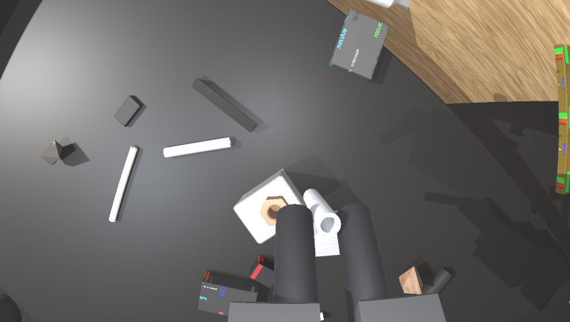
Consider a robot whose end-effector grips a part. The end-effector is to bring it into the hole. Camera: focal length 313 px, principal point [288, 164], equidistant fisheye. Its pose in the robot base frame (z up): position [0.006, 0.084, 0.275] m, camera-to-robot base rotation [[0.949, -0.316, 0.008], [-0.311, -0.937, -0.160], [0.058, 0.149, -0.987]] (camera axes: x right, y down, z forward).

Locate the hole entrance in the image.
[275, 212]
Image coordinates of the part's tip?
[311, 196]
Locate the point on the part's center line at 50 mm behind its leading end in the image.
[325, 219]
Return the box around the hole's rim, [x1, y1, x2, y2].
[268, 205, 282, 219]
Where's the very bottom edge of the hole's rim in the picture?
[275, 219]
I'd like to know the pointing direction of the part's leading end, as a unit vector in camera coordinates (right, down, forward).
[-0.03, -0.06, 1.00]
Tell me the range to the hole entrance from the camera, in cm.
21.0 cm
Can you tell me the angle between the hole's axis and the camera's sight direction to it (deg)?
13°
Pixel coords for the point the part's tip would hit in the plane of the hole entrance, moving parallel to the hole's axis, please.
[306, 185]
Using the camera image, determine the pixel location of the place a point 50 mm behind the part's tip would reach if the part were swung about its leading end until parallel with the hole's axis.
[321, 219]
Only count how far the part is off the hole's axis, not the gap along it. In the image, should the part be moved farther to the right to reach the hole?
No
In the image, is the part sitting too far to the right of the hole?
Yes
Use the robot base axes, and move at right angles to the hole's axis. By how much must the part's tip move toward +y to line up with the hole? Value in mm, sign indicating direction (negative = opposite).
-11
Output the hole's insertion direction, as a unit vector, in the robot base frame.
[0.03, -0.10, -0.99]
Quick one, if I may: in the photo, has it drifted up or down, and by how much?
Up, 18 mm
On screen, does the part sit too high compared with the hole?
Yes
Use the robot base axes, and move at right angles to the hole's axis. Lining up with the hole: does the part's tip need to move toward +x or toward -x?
-x
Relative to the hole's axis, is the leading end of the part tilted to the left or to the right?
left
